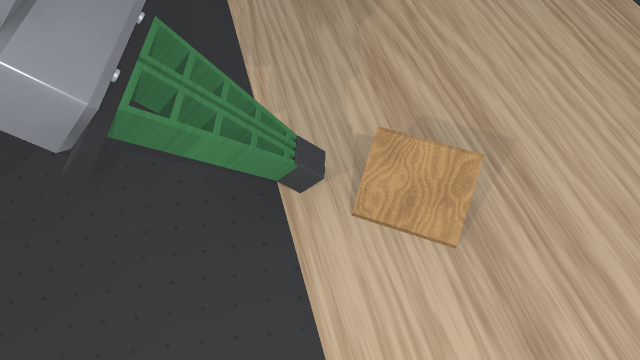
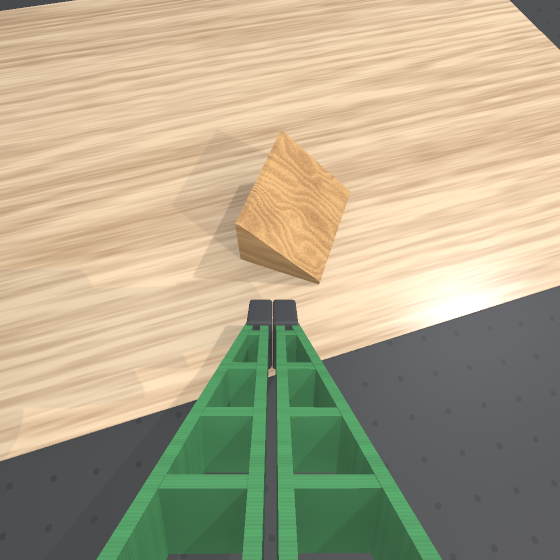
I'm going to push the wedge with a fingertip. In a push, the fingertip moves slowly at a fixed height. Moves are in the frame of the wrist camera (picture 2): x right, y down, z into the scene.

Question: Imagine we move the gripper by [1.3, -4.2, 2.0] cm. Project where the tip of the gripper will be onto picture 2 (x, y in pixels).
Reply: [303, 222]

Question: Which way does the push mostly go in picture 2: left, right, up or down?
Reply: up

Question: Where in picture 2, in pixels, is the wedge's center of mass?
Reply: [288, 210]

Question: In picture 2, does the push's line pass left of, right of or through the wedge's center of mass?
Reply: Right of it

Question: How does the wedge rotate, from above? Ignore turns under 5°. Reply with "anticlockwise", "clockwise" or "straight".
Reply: anticlockwise
